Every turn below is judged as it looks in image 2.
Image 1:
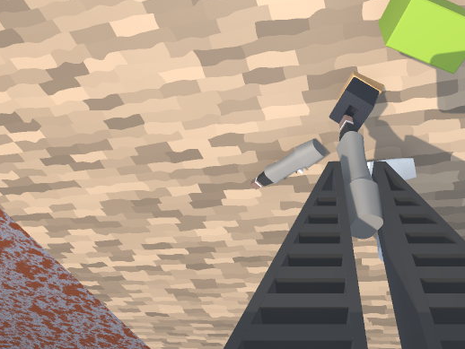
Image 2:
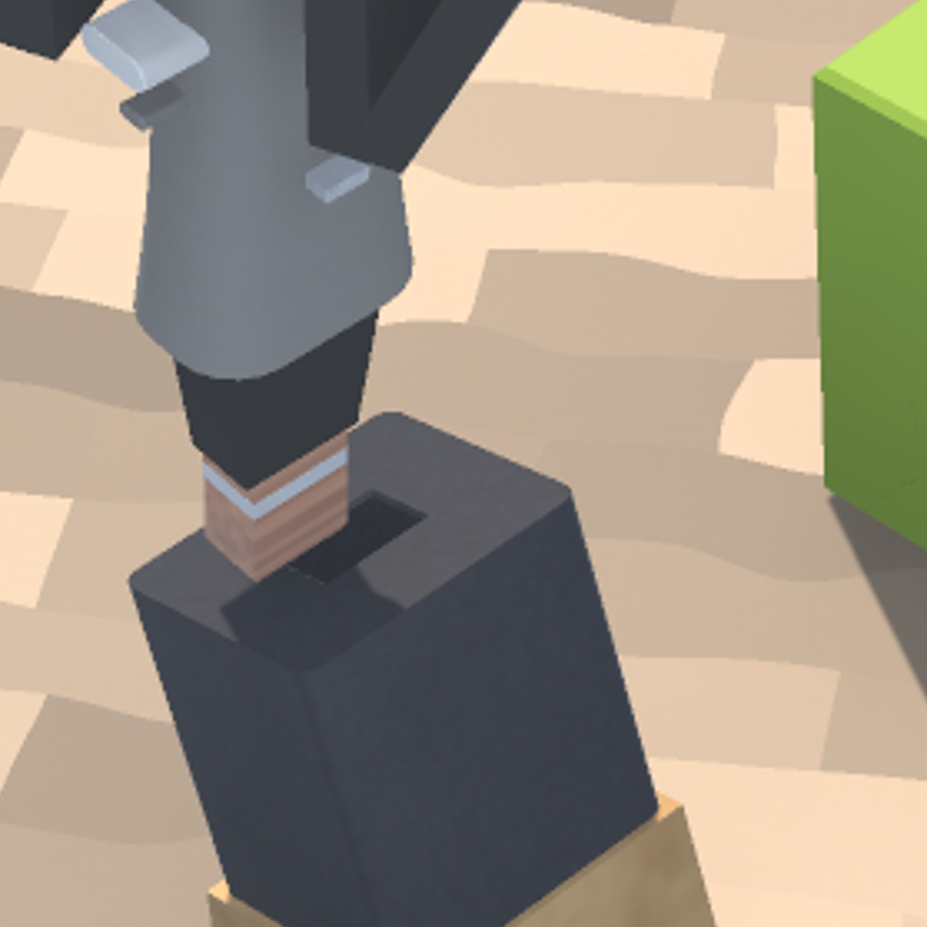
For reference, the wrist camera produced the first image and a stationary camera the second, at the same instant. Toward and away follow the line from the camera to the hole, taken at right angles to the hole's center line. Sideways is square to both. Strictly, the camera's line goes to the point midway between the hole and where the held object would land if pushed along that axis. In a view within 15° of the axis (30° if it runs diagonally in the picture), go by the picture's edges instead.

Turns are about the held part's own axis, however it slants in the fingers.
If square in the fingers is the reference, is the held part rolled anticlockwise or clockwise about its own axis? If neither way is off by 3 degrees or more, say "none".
Clockwise
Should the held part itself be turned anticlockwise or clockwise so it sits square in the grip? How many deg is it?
24 degrees anticlockwise
